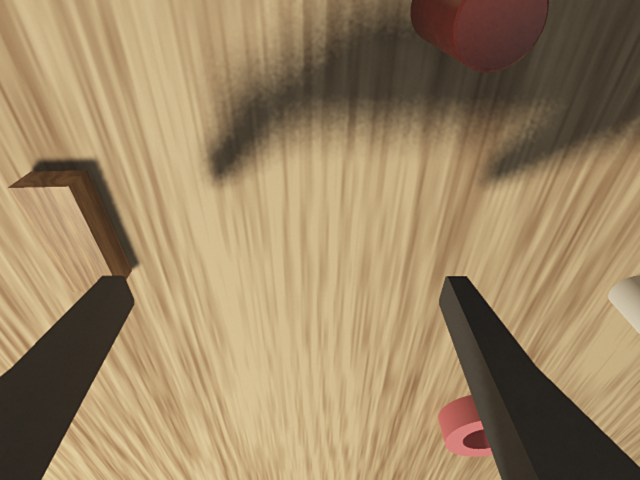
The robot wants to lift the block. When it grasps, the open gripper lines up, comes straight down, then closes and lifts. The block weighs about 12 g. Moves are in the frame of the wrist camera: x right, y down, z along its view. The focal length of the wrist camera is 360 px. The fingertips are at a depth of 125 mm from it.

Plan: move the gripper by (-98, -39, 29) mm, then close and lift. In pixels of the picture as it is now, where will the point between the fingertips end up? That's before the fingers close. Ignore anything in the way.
(63, 188)

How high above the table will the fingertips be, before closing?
5 mm

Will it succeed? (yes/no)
yes

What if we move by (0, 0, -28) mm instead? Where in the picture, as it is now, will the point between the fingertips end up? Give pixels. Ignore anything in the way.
(277, 302)

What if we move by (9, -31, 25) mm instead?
(314, 205)

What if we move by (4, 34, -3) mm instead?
(297, 390)

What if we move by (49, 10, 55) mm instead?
(394, 292)
